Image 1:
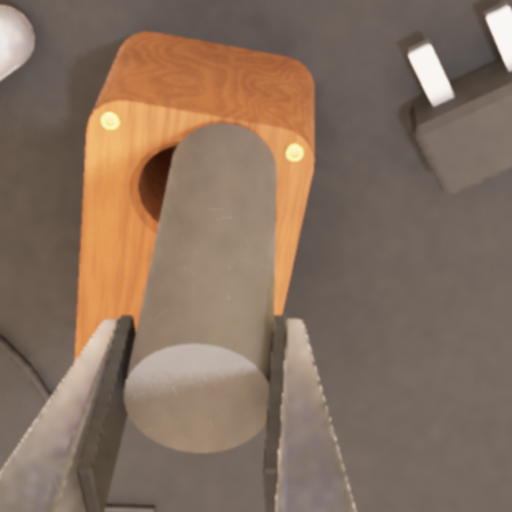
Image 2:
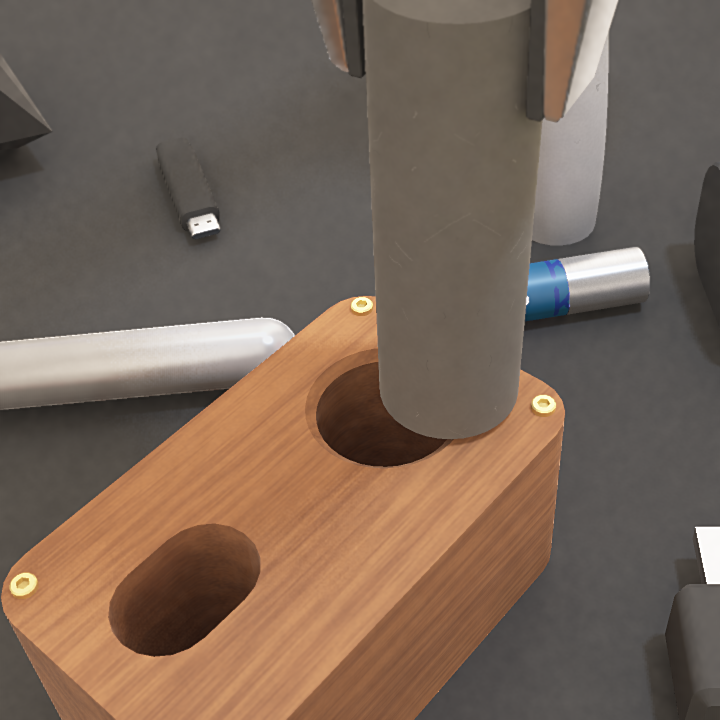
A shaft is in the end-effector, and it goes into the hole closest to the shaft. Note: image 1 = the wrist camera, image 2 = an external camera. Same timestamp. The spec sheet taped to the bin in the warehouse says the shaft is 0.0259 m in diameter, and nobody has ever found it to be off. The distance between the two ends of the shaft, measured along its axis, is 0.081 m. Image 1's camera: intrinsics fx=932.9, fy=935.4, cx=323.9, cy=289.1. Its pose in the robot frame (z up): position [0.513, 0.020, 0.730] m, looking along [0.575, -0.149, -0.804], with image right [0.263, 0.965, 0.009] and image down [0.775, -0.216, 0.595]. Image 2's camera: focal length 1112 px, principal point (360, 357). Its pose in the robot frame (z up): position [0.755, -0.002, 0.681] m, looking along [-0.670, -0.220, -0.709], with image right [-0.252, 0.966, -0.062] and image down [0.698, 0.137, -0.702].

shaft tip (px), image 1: (224, 171)
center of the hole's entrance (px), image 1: (190, 195)
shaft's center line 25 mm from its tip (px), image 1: (218, 226)
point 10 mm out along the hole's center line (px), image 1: (186, 216)
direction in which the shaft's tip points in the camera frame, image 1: [-0.03, -0.59, 0.80]
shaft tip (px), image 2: (448, 386)
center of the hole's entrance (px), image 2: (385, 404)
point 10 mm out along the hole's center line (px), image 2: (383, 367)
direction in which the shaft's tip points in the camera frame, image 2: [0.04, 0.70, 0.72]
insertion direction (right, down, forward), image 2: [0.06, 0.70, 0.71]
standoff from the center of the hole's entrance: 2 mm
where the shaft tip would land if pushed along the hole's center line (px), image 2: (448, 393)
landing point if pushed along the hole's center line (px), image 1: (224, 167)
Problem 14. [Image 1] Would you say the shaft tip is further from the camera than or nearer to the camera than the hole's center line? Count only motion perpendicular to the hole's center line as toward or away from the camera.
nearer
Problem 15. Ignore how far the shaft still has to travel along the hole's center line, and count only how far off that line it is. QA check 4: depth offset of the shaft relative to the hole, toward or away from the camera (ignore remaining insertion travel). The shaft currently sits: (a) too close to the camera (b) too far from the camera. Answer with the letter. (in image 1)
a
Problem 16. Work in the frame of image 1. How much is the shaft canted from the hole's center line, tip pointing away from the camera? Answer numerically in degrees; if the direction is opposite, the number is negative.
0
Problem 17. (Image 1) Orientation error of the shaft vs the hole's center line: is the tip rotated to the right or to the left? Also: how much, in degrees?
1° left
